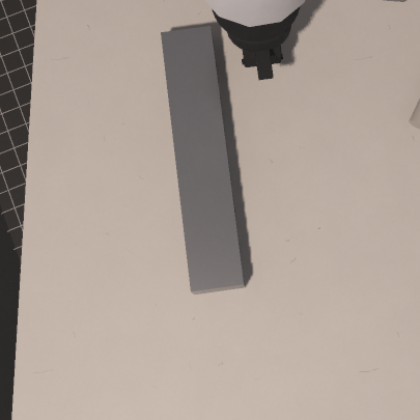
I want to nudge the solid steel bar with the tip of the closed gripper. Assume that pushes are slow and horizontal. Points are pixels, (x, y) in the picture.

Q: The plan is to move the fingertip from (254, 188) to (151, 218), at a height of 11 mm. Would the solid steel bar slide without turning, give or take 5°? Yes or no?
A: No
